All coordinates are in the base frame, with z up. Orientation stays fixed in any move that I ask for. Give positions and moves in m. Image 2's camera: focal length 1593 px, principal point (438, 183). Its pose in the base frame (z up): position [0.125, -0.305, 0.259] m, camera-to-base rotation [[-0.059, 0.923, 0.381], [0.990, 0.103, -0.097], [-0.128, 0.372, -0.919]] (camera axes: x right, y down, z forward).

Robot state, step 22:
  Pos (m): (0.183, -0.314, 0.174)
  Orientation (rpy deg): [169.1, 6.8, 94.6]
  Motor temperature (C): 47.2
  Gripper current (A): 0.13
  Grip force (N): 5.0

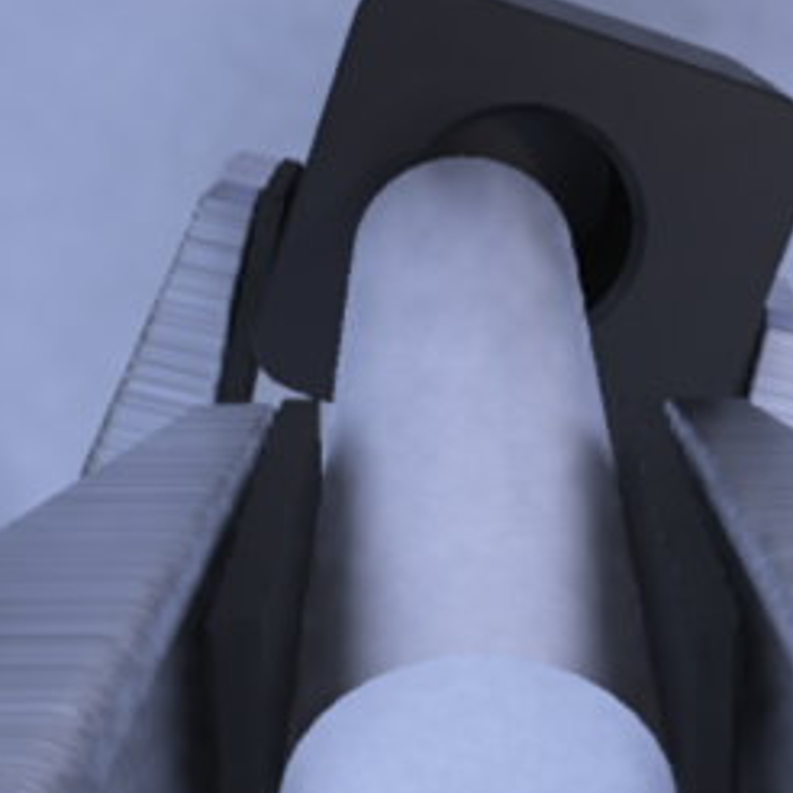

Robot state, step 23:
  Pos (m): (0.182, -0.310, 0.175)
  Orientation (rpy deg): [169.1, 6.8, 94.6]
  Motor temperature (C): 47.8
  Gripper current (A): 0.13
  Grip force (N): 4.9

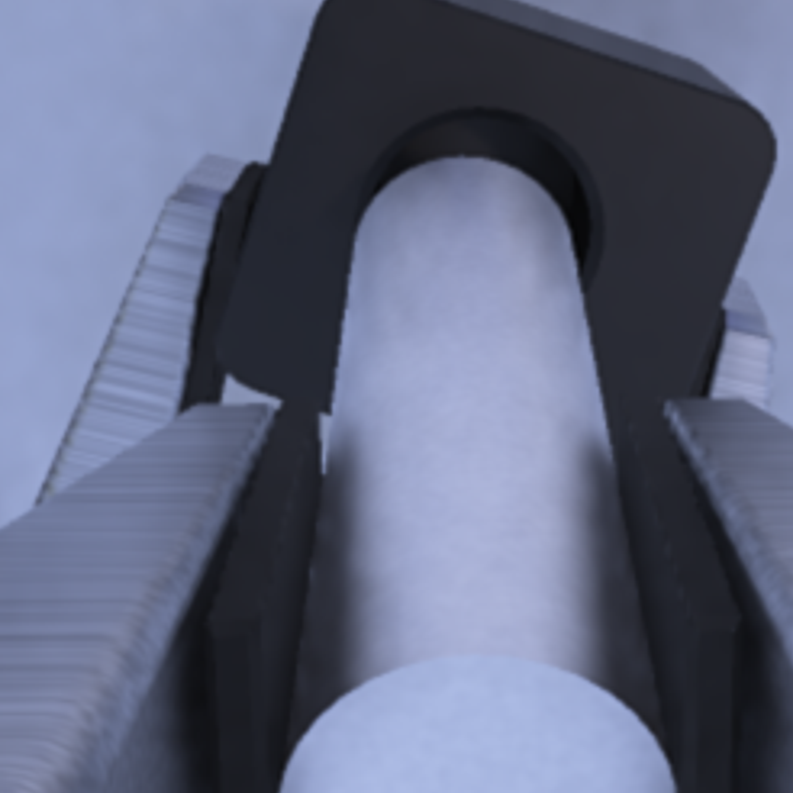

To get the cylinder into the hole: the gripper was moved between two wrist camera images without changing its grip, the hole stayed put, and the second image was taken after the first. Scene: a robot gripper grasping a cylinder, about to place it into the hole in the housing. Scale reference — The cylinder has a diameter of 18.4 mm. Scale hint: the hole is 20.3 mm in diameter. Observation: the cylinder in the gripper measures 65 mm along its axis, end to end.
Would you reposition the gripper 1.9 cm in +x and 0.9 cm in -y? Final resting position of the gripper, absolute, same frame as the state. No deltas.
(0.201, -0.319, 0.175)
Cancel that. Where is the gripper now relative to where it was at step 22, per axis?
(-0.001, 0.004, 0.001)
